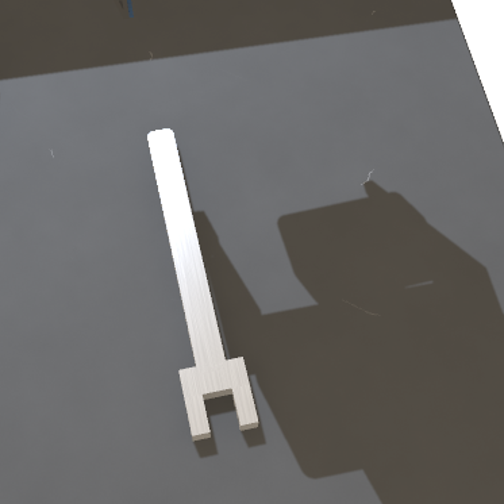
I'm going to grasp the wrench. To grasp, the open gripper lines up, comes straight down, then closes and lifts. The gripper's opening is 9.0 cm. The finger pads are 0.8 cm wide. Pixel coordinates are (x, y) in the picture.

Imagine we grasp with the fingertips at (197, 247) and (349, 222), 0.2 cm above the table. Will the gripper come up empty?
Yes
